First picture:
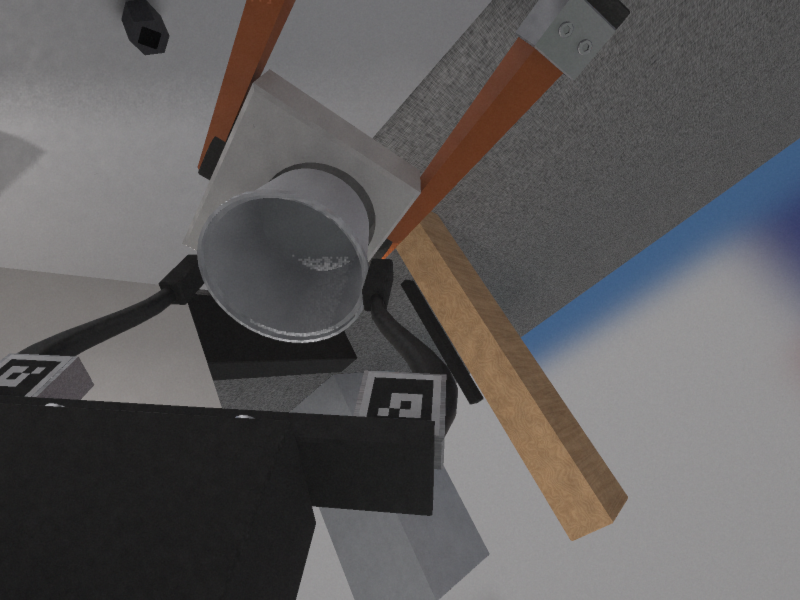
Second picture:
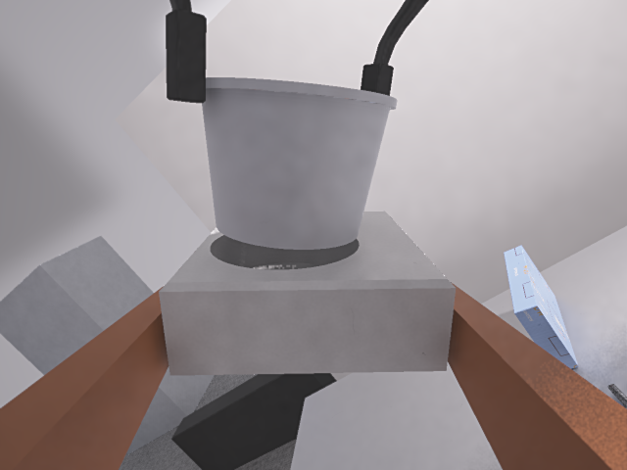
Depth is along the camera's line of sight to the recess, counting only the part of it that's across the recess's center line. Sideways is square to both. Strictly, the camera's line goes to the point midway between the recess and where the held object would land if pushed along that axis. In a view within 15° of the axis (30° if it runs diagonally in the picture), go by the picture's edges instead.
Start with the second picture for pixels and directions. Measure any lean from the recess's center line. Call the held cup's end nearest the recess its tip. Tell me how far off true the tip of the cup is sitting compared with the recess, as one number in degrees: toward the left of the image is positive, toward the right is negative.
5°

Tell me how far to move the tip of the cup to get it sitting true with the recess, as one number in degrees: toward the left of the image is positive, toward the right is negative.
-5°

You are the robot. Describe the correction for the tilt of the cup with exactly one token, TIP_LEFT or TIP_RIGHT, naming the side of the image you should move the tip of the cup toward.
TIP_RIGHT

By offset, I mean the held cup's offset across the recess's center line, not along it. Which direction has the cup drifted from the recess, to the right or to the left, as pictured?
It has drifted to the right.
